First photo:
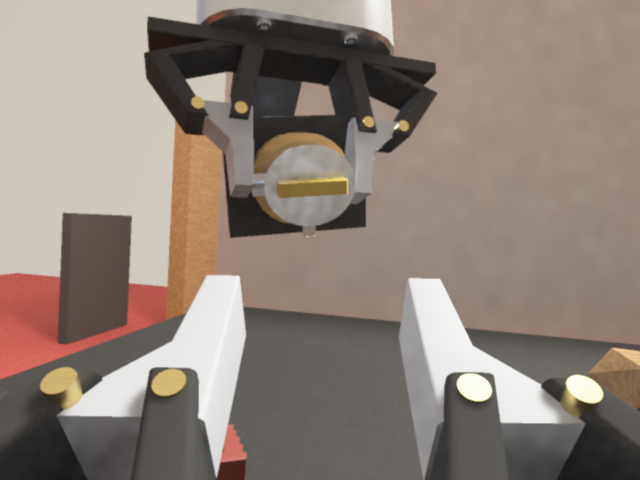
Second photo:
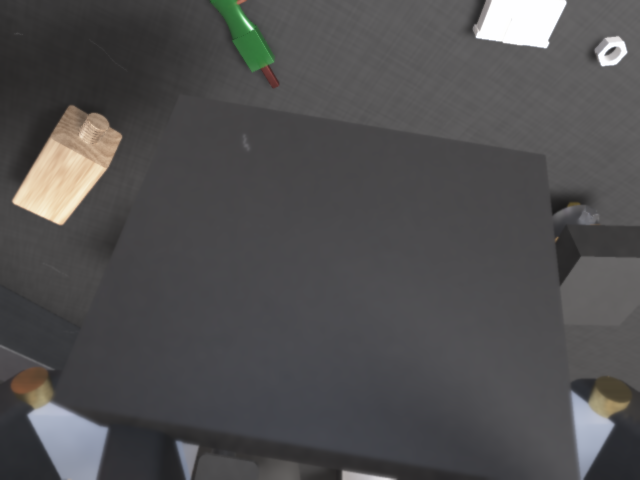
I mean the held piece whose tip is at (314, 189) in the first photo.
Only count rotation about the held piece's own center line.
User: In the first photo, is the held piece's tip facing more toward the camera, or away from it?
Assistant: Toward
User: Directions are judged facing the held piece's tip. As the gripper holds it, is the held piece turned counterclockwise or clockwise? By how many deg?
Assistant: Counterclockwise, 8°
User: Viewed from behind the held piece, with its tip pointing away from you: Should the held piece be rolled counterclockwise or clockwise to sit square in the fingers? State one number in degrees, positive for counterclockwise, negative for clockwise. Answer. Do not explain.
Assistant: 8
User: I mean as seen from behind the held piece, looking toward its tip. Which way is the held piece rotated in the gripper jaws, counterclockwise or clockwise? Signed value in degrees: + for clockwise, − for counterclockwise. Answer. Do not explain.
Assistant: 8
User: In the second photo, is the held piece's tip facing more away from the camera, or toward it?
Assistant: Away
